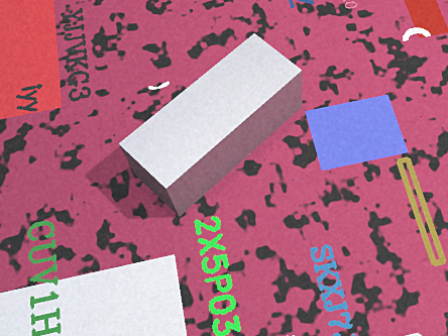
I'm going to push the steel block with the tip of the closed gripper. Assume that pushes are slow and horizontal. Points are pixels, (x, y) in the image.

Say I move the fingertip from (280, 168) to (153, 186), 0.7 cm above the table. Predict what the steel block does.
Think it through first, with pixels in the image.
In the image, it goes mostly left.
The center of mass is at (217, 123). Projected to the push's height, it's at (219, 131).
The push's line passes below the center of mass.
Pushing left, below the center of mass, turns it clockwise.
Answer: It slides, and turns clockwise by about 25° (seen from above).
